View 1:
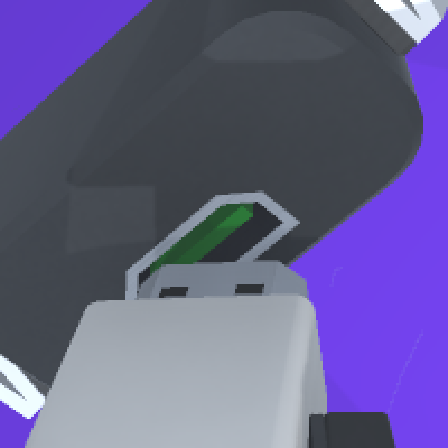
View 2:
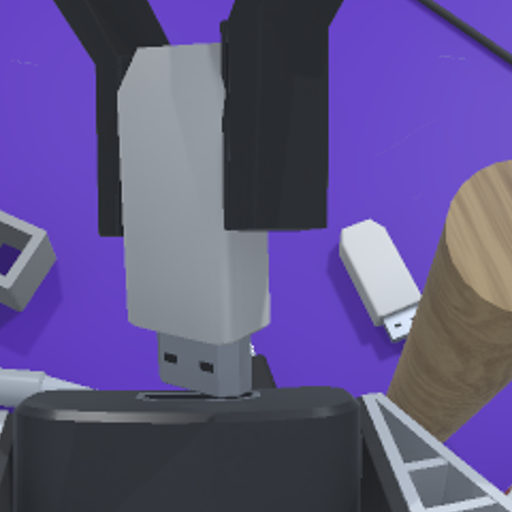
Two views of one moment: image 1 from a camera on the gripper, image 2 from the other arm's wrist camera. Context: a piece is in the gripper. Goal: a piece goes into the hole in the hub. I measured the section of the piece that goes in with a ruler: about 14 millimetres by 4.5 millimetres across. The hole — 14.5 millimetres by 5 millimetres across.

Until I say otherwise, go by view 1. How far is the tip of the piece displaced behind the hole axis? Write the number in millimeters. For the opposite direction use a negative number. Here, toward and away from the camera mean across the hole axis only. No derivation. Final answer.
2.1
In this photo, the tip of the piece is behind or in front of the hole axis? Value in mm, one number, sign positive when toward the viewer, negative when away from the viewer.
-2.1
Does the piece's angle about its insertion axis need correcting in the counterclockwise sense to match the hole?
Yes.
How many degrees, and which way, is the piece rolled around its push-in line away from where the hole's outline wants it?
36.7° clockwise.
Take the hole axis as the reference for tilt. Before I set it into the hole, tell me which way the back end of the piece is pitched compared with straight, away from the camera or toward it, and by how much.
Toward the camera by 11.4°
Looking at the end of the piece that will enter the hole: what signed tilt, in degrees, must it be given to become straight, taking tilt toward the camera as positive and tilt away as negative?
11.4°
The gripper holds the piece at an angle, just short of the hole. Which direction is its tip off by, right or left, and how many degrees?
Right, 10.0 degrees
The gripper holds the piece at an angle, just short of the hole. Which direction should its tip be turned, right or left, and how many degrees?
Left, 10.0 degrees
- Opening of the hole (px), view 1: (200, 256)
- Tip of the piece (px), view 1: (223, 286)
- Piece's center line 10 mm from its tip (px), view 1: (203, 362)
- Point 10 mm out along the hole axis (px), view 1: (202, 351)
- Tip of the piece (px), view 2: (199, 385)
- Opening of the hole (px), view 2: (198, 396)
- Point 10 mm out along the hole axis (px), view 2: (197, 325)
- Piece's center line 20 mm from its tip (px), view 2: (194, 248)
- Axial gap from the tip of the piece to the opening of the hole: 1.2 mm
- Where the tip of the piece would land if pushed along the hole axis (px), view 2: (200, 393)
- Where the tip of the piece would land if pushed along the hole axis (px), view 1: (223, 275)
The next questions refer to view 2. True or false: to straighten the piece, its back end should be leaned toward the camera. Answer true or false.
false
